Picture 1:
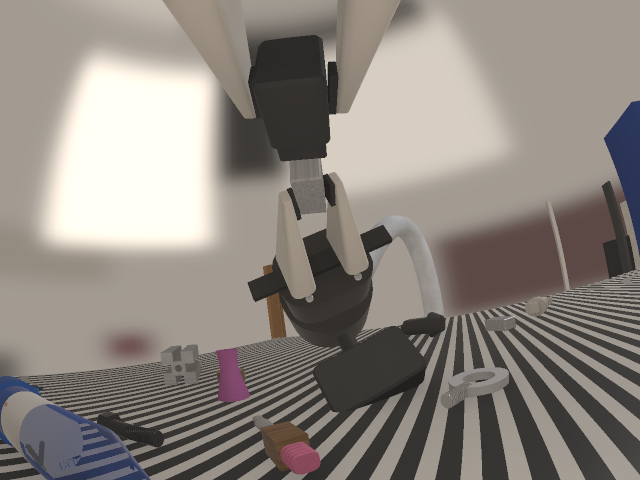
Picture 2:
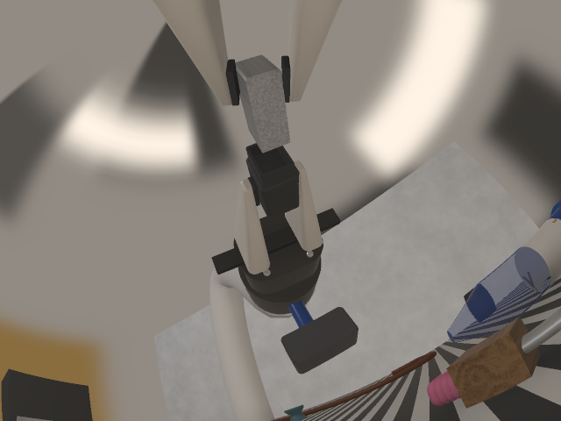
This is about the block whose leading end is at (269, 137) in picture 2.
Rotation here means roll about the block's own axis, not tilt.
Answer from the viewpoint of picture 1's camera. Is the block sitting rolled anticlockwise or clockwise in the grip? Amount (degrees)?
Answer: 21° clockwise
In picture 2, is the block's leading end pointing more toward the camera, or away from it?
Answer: away
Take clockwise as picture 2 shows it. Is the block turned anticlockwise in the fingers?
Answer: yes
